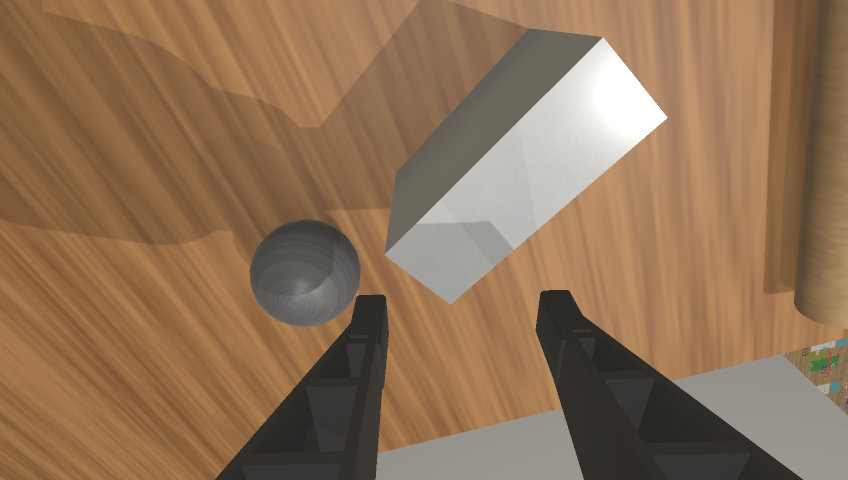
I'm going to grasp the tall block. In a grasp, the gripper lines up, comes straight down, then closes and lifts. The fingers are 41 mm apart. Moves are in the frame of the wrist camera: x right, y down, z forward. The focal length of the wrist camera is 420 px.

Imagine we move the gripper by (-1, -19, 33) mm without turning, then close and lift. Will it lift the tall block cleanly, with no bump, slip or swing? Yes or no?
No
